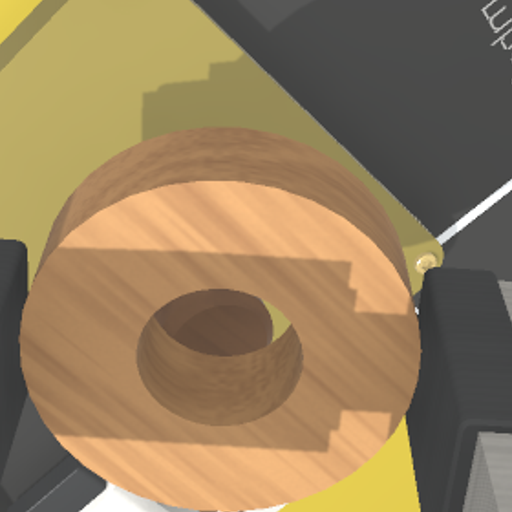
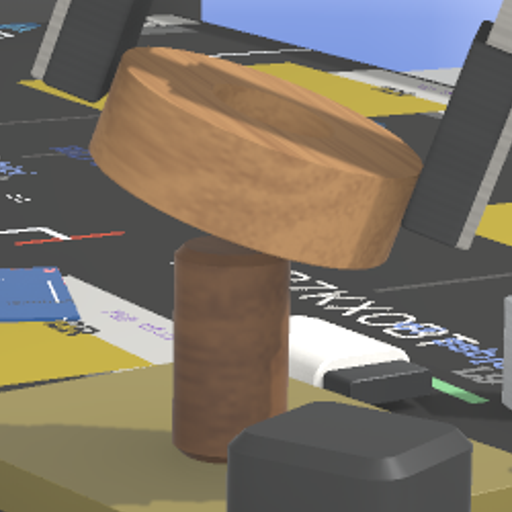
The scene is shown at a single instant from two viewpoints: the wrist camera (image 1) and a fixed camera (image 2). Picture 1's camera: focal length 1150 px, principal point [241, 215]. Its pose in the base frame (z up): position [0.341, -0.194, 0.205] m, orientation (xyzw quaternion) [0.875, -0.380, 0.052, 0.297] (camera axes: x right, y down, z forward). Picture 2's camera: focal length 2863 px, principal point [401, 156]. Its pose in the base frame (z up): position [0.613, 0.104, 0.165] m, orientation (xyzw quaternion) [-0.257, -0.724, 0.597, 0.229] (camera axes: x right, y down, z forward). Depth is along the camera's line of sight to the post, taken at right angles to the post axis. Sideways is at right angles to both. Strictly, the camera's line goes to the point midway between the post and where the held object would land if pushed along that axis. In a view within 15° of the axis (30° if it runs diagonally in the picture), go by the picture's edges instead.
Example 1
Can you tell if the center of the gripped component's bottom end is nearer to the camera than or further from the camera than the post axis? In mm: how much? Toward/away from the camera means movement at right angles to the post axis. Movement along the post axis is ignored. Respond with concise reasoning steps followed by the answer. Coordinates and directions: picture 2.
Picture 2: leading end at [239, 200], post at [232, 244]
Picture 1: leading end at [223, 293], post at [218, 348]
Let g be the gap along the axis, d the offset away from picture 2's camera, and s the offset to the right in picture 2
s ≈ 1.1 mm
In picture 2 it looks 7.9 mm out along the axis: 0.98 g + 0.21 d = 7.9
In picture 1 it looks -7.1 mm out along the axis: 0.64 g + 0.73 d - 0.22 s = -7.1
Solving: g = 12.4 mm, d = -20.3 mm
=> nearer, 20.3 mm
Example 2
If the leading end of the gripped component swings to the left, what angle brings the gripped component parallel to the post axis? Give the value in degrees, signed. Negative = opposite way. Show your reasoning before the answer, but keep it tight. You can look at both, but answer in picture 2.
Leading end at [239, 200]
10 mm back along its center line: [258, 150]
If it were straight, that would be at [240, 146]
The difference has a component of 18.5 px to the right
At about 5.58 px/mm, that's 18.5 / 5.58 = 3.3 mm
Its back end leans asin(3.3 / 10) = 19° that way, so its leading end points to the left
=> -19
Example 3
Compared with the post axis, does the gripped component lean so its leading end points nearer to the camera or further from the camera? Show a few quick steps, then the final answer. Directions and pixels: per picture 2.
If it were straight, the gripped component would be seen about 79° from end-on
It's seen about 76° from end-on
Its back end leans 79 - 76 = 3° nearer to the camera, so its leading end points further from the camera
=> further
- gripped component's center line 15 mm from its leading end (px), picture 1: [220, 348]
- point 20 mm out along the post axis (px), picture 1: [255, 419]
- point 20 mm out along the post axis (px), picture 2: [234, 140]
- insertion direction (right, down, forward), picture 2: [-0.03, 0.98, 0.18]
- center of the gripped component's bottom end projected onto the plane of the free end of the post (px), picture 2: [238, 268]
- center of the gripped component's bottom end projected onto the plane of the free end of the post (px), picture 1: [200, 253]
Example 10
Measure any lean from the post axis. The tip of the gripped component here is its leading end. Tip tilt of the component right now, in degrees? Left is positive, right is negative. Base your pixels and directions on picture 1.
-17°
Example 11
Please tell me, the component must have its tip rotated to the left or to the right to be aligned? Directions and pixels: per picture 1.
To the left.
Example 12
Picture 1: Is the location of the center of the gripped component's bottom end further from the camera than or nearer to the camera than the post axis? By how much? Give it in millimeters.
nearer, 19.8 mm
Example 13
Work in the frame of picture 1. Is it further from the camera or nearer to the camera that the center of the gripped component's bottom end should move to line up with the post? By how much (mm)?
further, 19.8 mm
